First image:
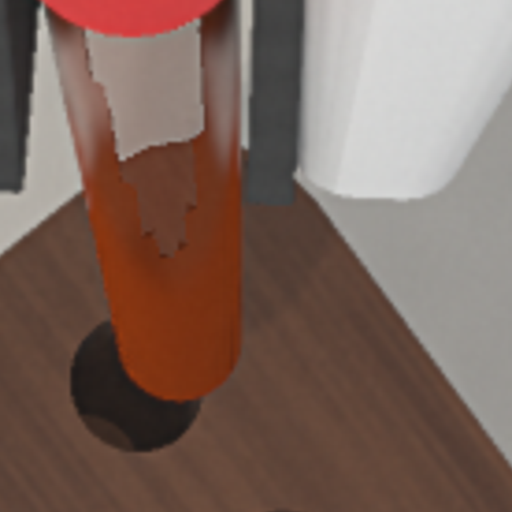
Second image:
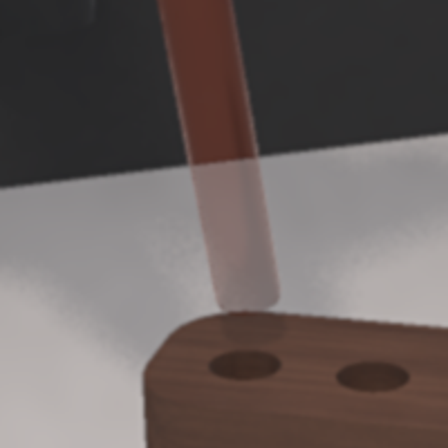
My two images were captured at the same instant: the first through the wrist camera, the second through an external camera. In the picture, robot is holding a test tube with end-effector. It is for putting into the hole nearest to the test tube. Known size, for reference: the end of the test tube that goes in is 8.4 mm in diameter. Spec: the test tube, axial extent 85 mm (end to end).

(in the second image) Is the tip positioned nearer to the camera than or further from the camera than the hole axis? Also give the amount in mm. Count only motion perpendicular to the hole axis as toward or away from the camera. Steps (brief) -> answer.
The second image: tip at (249, 301), hole at (245, 365)
The first image: tip at (179, 339), hole at (137, 383)
Let g be the gap along the axis, d the offset away from the second image's camera, and s the offset to the right in the second image
s ≈ 0.8 mm
In the second image it looks 8.1 mm out along the axis: 0.91 g + 0.41 d = 8.1
In the first image it looks 3.9 mm out along the axis: 0.22 g + 0.97 d - 0.07 s = 3.9
Solving: g = 7.9 mm, d = 2.3 mm
Answer: further, 2.3 mm
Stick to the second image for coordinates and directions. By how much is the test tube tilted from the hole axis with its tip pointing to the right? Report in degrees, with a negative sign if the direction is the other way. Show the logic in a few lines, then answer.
Tip at (249, 301)
30 mm back along its center line: (209, 81)
If it were straight, that would be at (244, 72)
The difference has a component of 34.8 px to the left
At about 8.38 px/mm, that's 34.8 / 8.38 = 4.2 mm
Its tail end leans asin(4.2 / 30) = 8° that way, so its tip points to the right
Answer: +8
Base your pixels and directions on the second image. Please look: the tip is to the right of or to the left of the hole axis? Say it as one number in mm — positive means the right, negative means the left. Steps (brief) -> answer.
Tip at (249, 301), hole at (245, 365)
Gap along the axis ≈ 7.9 mm
Pushed straight in, it lands at (251, 357)
Its miss has a component of 6.1 px to the right
Scale that way ≈ 7.81 px/mm
Offset = 6.1 / 7.81 = 0.8 mm
Answer: +0.8
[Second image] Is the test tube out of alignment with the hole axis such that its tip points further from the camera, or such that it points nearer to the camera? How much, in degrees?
further, 5°
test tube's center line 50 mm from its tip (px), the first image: (152, 93)
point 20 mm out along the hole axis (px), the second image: (241, 218)
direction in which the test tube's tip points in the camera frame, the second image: [0.10, 0.87, 0.48]
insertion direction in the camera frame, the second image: [-0.03, 0.92, 0.40]
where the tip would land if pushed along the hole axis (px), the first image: (164, 364)
